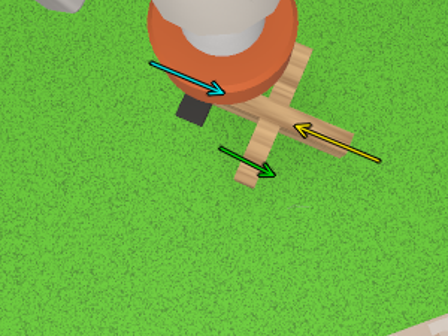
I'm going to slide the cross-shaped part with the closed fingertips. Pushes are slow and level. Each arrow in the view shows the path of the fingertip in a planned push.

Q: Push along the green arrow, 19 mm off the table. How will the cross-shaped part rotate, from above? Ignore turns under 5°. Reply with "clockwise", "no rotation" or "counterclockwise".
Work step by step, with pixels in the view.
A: The push goes from (220, 148) to (272, 175).
In the view, it goes mostly right.
The center of mass is at (273, 115).
The push's line passes below the center of mass.
Pushing right, below the center of mass, turns it counterclockwise.
Answer: counterclockwise
